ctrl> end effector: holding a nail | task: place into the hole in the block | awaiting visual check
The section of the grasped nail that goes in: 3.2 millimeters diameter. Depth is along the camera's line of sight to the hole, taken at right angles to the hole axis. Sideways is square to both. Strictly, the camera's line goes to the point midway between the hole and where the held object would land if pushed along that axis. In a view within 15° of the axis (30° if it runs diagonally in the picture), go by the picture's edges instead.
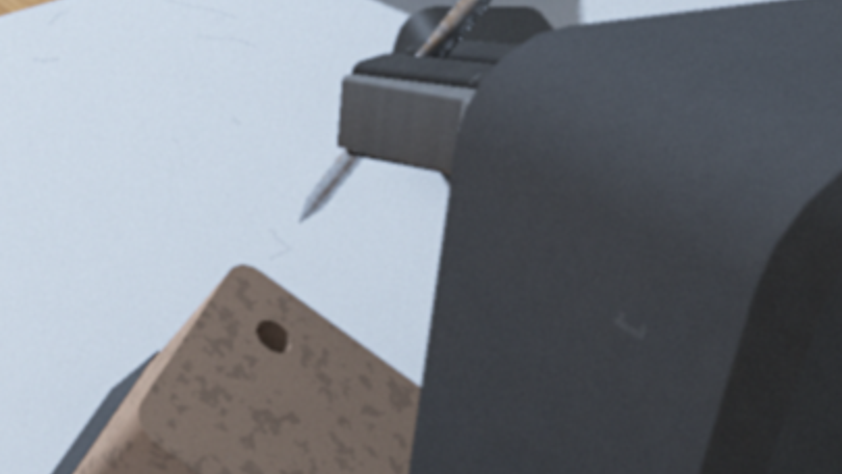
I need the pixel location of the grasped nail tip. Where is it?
(299, 222)
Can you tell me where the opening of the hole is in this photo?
(273, 336)
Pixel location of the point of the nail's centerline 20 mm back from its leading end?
(369, 134)
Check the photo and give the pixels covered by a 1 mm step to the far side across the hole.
4.7
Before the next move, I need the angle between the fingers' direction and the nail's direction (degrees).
54
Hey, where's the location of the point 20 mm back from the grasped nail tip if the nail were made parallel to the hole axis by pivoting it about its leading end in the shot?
(378, 133)
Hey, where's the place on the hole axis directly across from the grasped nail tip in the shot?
(274, 335)
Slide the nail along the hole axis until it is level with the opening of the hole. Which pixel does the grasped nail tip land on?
(299, 222)
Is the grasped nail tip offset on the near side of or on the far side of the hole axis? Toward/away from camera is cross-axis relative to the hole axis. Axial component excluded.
far side
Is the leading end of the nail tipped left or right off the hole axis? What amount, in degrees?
2 degrees right
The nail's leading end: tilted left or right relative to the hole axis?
right
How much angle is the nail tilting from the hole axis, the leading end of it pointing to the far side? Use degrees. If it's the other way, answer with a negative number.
4
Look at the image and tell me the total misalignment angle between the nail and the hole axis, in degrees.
5
